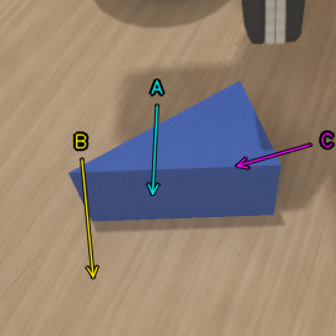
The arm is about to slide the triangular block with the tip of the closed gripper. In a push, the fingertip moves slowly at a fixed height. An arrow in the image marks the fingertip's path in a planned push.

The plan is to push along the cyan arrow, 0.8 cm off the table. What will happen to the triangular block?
It slides, and turns counterclockwise by about 30° (seen from above).
